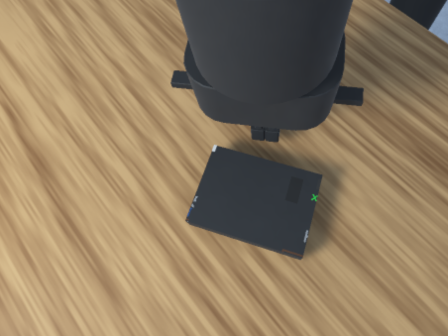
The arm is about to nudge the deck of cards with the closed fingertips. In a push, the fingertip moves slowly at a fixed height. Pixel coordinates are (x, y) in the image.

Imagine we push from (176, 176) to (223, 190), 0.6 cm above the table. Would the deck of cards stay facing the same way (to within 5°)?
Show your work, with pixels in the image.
In the image, it goes mostly right.
The center of mass is at (255, 200).
The push's line passes through the center of mass.
Pushing right, through the center of mass, slides it with almost no turn.
Answer: Yes
